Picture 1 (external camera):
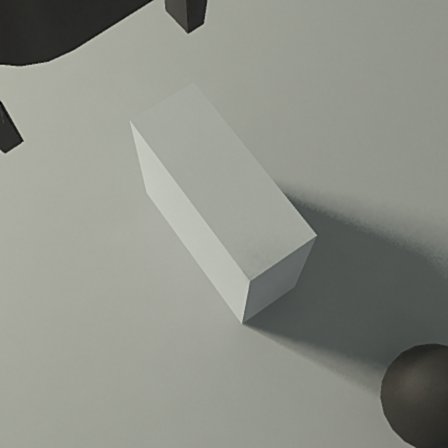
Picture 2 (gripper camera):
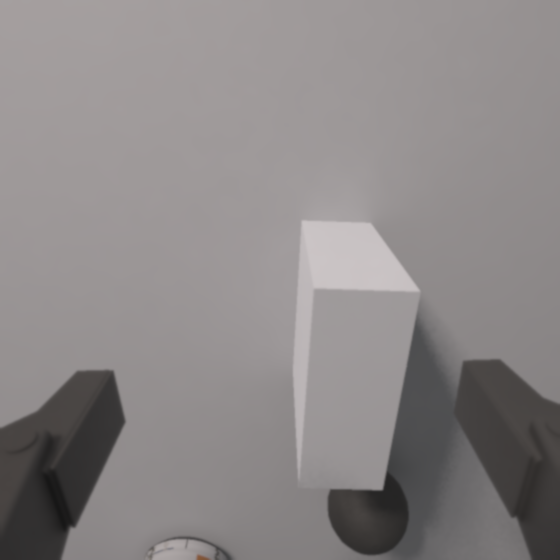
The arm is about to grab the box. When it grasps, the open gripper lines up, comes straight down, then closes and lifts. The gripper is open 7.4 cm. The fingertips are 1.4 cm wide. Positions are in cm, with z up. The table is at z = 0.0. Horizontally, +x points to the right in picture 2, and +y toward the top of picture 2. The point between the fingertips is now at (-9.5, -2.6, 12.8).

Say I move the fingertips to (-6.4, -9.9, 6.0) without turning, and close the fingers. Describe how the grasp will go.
It's held firmly, and lifts cleanly.
